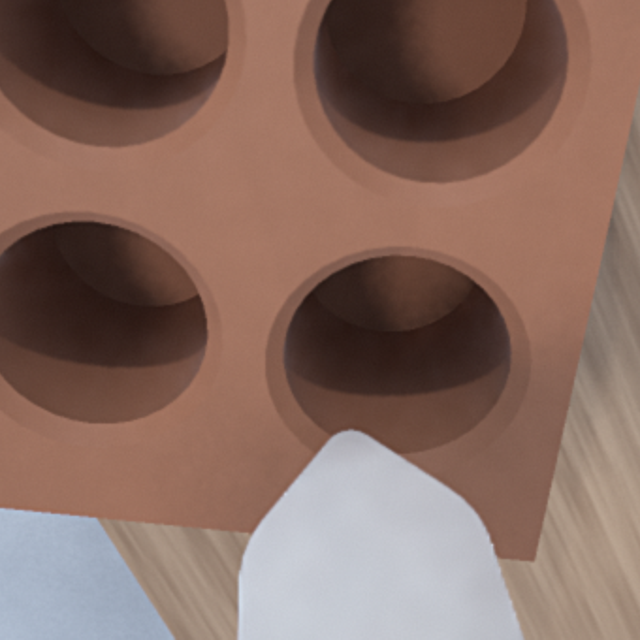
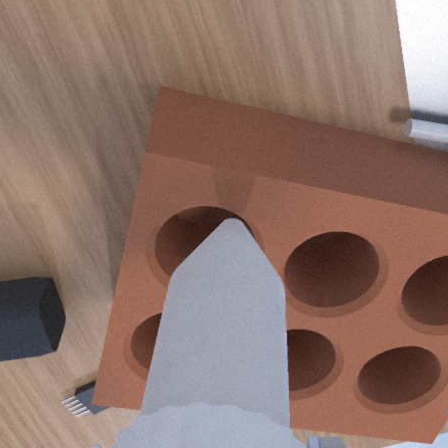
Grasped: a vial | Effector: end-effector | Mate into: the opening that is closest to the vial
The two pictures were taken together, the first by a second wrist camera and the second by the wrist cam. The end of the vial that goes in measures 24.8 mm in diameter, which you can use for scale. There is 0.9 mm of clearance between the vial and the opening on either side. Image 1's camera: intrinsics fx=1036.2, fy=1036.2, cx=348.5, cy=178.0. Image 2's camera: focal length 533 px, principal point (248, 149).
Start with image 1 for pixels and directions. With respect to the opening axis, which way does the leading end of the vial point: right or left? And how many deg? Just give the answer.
5 degrees left
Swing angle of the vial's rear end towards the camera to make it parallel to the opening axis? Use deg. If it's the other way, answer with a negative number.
-4
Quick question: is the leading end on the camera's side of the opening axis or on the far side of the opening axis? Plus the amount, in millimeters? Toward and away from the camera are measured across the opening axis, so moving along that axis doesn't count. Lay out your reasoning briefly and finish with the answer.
Image 1: leading end at (349, 453), opening at (397, 367)
Image 2: leading end at (232, 228), opening at (205, 253)
Let g be the gap along the axis, d the offset away from image 1's camera, and s the offset to the right in image 1
s ≈ -5.7 mm
In image 1 it looks 9.6 mm out along the axis: 0.52 g + 0.85 d + 0.04 s = 9.6
In image 2 it looks -6.1 mm out along the axis: 0.62 g - 0.78 d - 0.08 s = -6.1
Solving: g = 2.2 mm, d = 10.2 mm
=> 10.2 mm to the far side
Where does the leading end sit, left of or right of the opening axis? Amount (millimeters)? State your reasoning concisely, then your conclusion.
Leading end at (349, 453), opening at (397, 367)
Gap along the axis ≈ 2.3 mm
Pushed straight in, it lands at (350, 442)
Its miss has a component of 48.4 px left
Scale that way ≈ 8.54 px/mm
Offset = 48.4 / 8.54 = 5.7 mm
=> 5.7 mm left
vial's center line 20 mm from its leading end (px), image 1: (366, 564)
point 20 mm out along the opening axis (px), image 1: (403, 476)
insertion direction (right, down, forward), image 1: [0.01, -0.36, 0.93]
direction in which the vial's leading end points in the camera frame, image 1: [-0.08, -0.29, 0.95]
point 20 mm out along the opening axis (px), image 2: (205, 309)
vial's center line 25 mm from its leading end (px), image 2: (225, 303)
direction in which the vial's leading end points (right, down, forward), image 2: [0.03, -0.50, 0.86]
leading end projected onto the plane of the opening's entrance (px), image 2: (232, 222)
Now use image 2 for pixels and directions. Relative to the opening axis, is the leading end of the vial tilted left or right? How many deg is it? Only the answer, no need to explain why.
6 degrees right
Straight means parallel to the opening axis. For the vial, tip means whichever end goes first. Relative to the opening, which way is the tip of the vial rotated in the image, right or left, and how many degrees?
Right, 6 degrees
